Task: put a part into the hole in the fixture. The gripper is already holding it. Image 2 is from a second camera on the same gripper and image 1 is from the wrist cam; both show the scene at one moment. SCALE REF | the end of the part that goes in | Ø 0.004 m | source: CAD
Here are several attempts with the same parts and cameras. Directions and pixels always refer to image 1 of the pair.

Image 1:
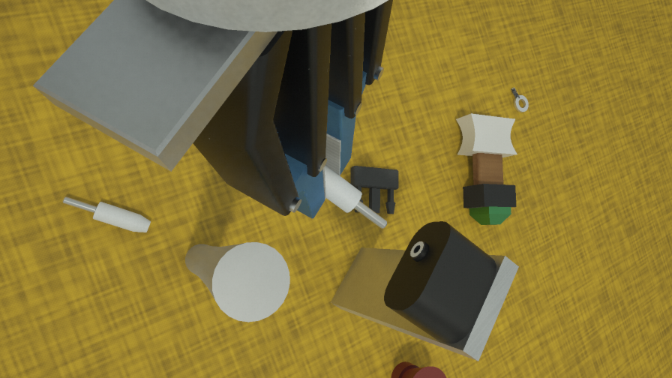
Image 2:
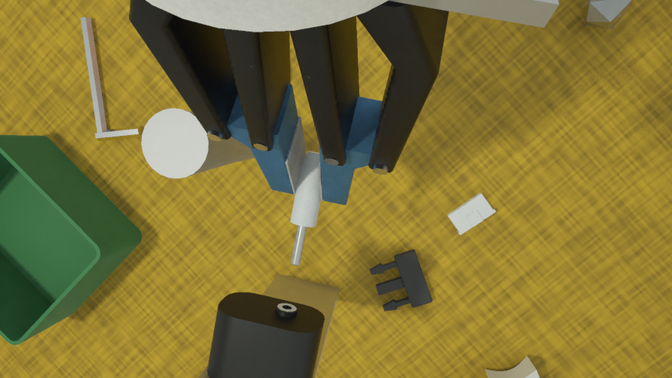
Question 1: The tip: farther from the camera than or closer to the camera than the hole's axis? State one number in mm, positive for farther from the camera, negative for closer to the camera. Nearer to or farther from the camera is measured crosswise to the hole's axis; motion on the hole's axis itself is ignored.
0.0
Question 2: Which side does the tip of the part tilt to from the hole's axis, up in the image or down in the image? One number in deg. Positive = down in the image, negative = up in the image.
0
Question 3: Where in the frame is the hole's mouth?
x=417, y=249
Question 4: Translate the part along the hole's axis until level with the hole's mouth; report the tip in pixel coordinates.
x=417, y=249

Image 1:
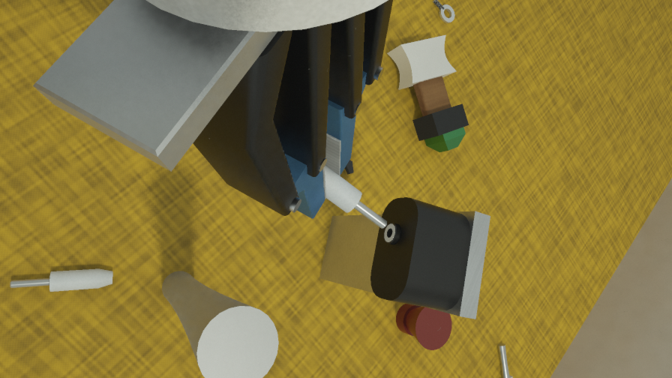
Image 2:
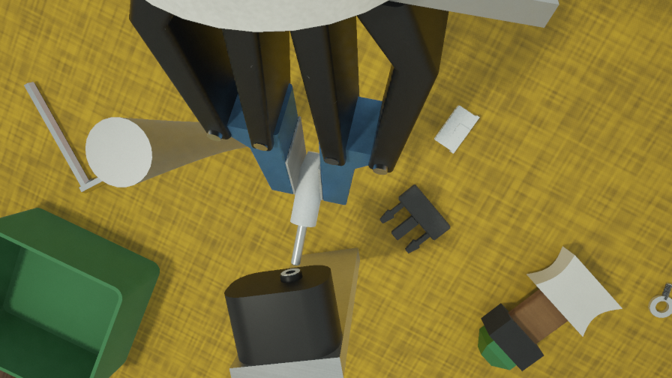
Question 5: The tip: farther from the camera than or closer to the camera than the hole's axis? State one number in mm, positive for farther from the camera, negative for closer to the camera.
0.4
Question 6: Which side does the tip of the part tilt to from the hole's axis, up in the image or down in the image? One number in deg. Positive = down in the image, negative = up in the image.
20
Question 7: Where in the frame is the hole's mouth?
x=389, y=232
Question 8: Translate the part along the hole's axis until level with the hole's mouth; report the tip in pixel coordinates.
x=390, y=227

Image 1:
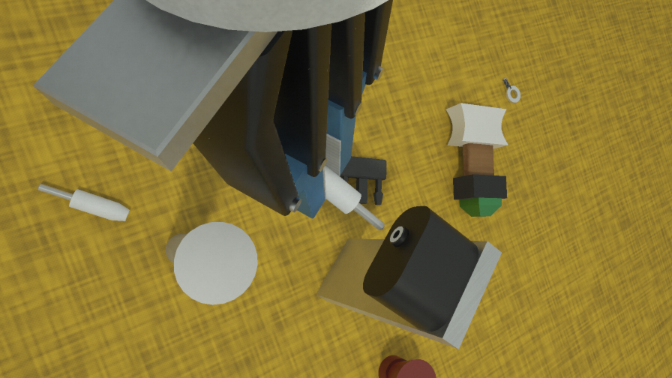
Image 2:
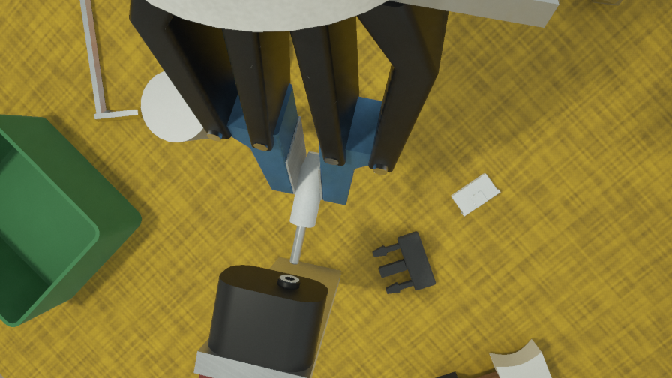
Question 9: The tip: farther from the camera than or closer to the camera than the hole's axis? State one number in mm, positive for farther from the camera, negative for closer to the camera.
4.0
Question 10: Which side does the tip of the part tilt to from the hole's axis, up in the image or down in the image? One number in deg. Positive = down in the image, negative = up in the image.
2
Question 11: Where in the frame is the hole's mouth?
x=396, y=234
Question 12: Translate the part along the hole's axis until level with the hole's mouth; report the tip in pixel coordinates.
x=391, y=234

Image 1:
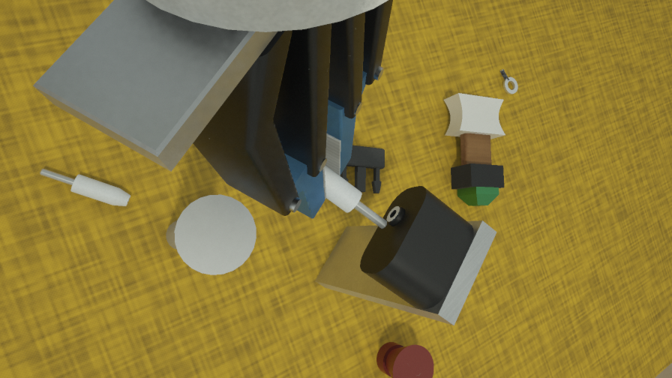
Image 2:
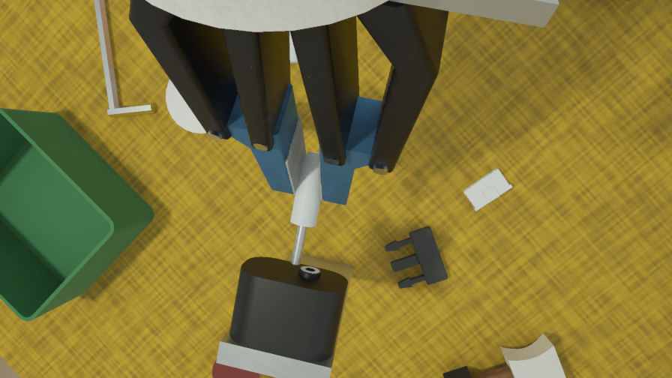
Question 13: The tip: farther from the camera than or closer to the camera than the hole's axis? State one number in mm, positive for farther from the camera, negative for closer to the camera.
-2.4
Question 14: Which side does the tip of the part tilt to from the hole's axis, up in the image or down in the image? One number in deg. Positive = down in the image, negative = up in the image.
0
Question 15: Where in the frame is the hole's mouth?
x=393, y=213
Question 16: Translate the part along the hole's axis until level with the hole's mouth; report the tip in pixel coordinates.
x=386, y=226

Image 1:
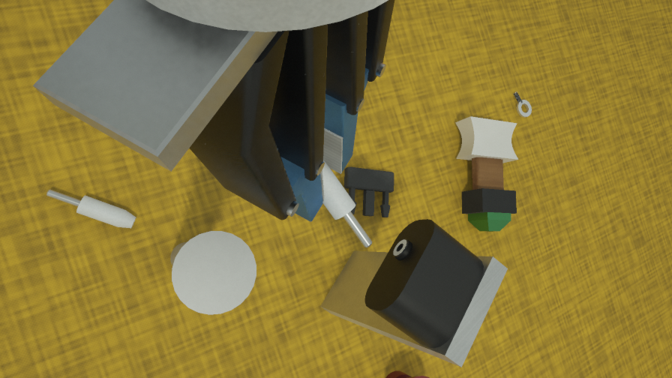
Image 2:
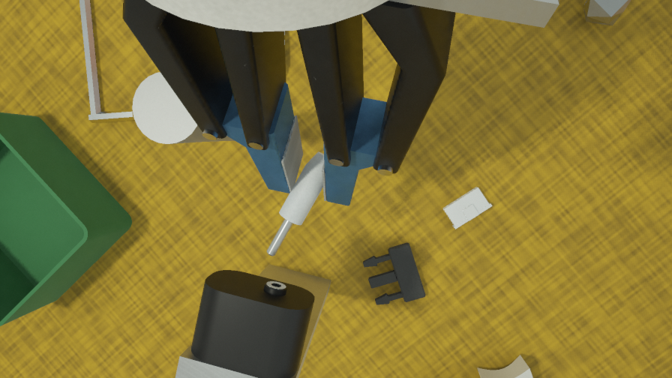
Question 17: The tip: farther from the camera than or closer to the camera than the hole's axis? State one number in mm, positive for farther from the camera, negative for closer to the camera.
2.5
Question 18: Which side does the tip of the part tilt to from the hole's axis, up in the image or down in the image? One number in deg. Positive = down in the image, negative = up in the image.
17
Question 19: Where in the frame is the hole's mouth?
x=399, y=247
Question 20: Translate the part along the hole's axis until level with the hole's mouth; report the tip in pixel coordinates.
x=387, y=259

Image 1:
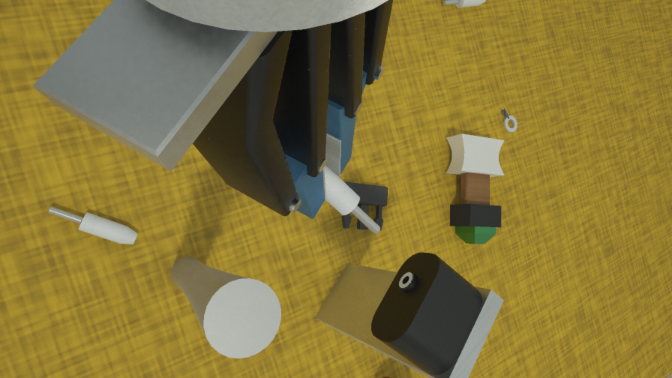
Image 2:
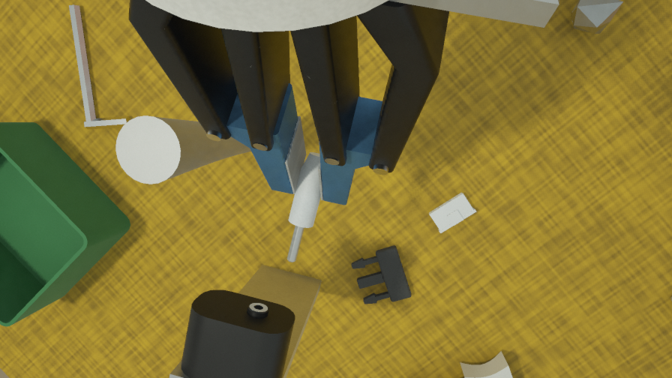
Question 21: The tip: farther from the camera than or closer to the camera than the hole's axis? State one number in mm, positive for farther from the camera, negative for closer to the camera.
2.7
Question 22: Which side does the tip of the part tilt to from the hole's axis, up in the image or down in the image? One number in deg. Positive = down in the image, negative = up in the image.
3
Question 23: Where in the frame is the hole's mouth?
x=405, y=280
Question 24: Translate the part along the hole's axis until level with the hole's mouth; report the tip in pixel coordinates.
x=415, y=261
